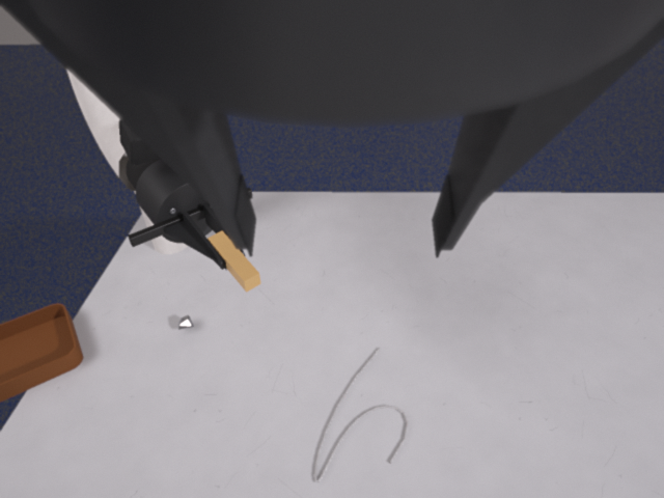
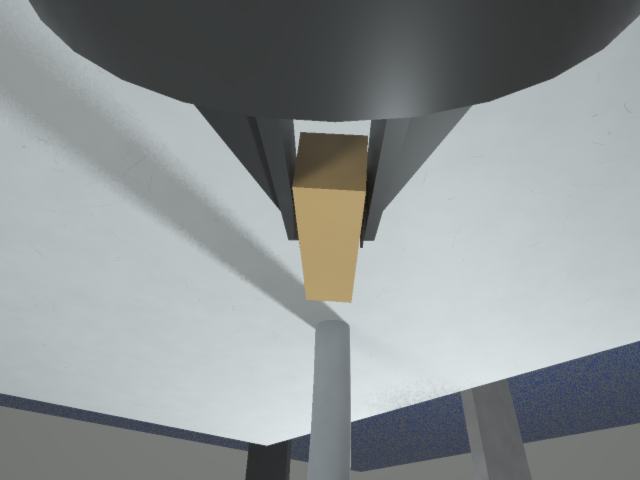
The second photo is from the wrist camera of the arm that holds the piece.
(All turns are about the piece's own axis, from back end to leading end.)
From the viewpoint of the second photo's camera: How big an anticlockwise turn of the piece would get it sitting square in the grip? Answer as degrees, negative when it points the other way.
4
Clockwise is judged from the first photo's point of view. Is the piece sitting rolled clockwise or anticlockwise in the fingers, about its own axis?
anticlockwise
